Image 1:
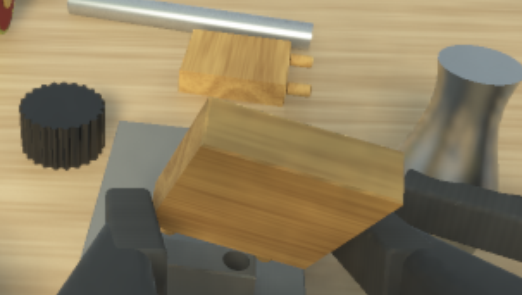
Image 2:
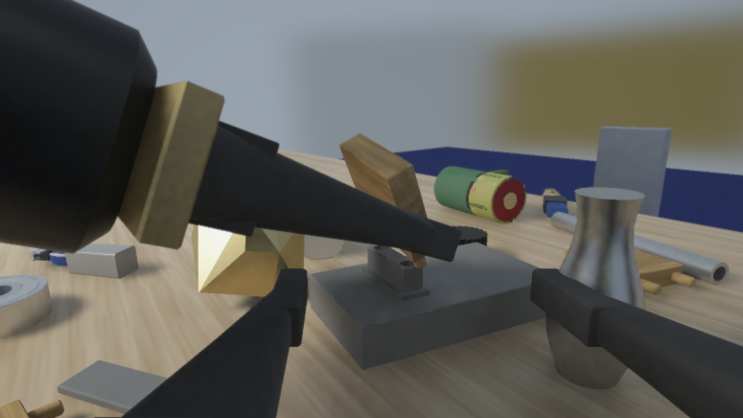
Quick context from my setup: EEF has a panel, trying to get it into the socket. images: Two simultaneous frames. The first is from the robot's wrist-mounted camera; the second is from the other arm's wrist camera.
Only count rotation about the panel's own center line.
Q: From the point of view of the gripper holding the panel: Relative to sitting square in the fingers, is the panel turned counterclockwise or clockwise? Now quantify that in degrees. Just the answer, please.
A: 14° clockwise

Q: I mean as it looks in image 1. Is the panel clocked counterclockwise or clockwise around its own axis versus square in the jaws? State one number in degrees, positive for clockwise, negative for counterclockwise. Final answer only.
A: 14

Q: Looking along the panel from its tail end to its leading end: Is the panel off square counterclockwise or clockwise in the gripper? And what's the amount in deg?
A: 14° clockwise

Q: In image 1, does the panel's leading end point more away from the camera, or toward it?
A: away

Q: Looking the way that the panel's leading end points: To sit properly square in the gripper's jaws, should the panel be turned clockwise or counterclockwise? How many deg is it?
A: 14° counterclockwise
